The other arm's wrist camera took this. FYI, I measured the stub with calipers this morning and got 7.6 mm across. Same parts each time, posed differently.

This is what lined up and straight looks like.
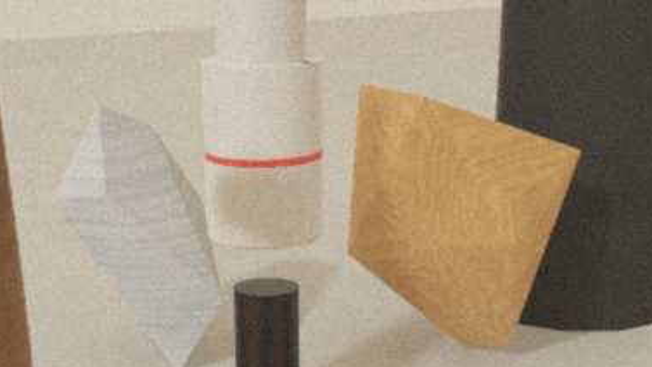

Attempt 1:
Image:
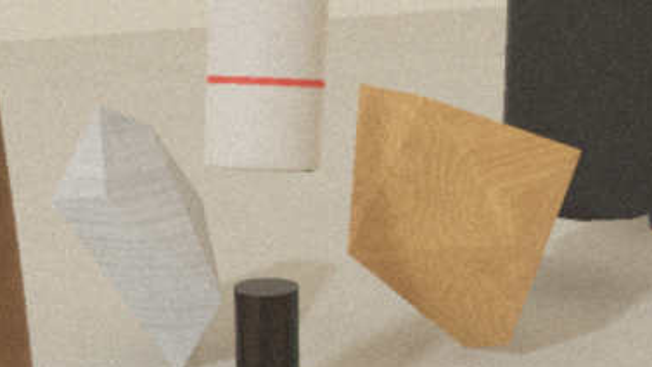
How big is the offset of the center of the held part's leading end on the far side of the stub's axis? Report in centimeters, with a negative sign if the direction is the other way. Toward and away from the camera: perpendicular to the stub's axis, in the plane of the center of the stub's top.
0.16
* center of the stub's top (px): (266, 286)

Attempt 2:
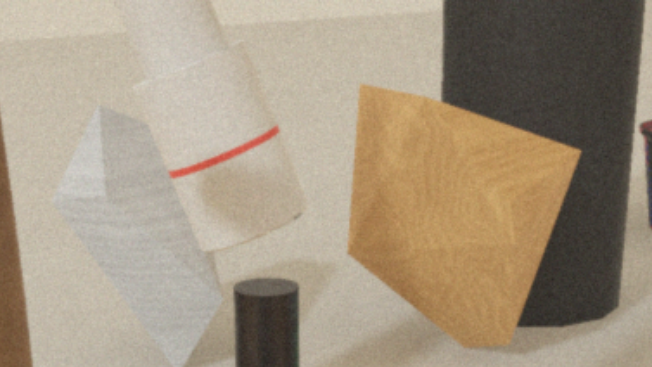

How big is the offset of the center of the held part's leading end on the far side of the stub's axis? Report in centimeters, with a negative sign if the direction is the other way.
-0.12
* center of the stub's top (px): (266, 286)

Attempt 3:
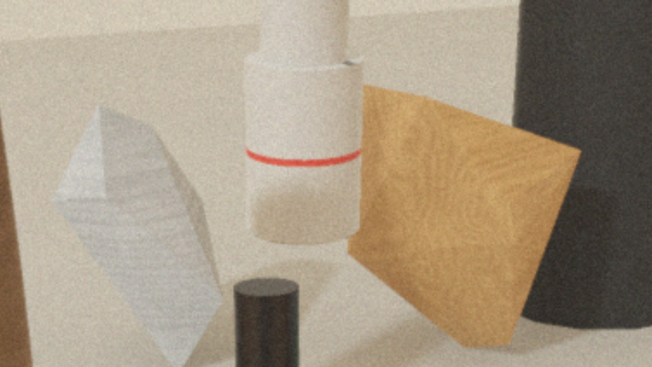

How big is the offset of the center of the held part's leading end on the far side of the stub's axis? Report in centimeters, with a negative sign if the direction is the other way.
0.43
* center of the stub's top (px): (266, 286)

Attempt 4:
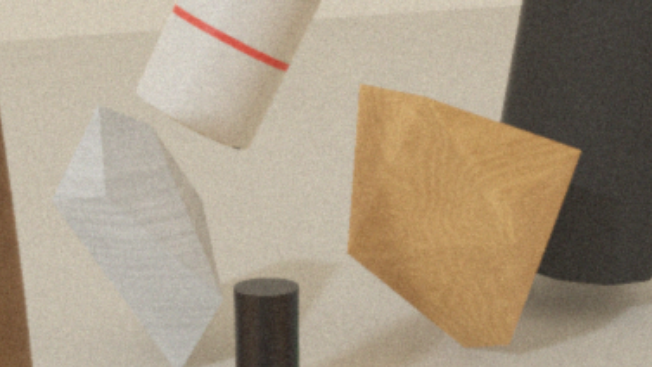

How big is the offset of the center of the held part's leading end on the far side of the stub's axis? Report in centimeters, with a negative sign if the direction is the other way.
-0.80
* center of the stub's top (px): (266, 286)

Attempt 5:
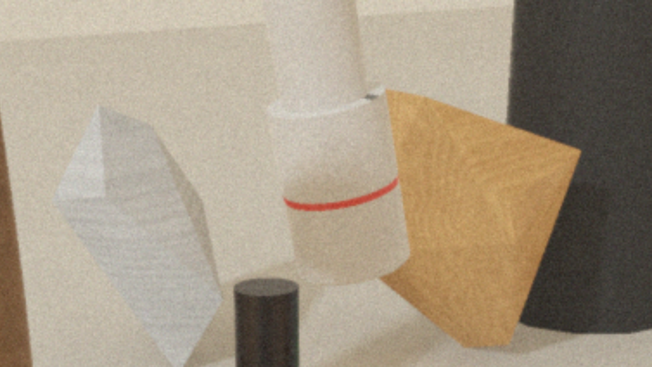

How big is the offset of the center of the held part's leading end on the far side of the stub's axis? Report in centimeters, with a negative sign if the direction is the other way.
0.16
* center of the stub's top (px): (266, 286)

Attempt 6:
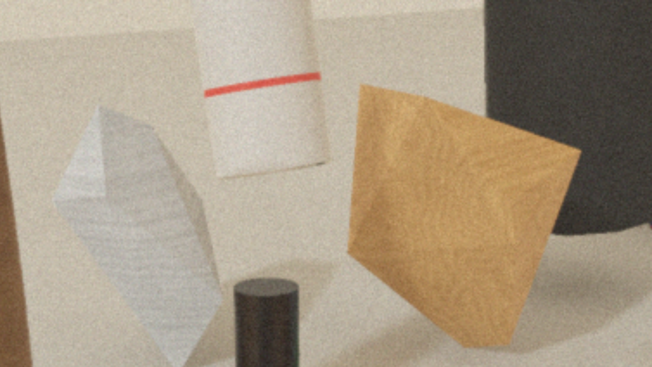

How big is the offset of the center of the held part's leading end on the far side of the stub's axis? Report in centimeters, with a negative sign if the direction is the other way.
0.12
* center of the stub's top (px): (266, 286)

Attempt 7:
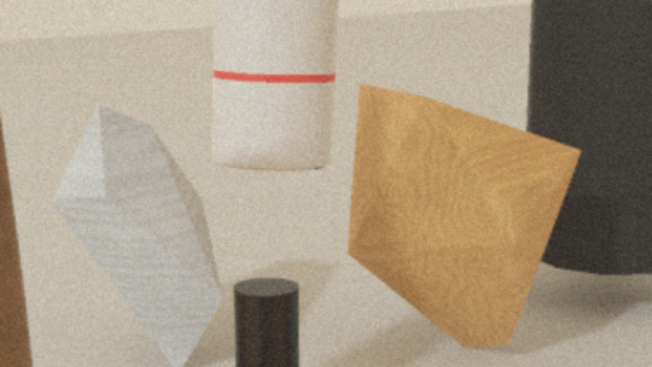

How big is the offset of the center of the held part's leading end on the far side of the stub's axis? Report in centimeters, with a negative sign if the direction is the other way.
-0.23
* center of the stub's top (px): (266, 286)
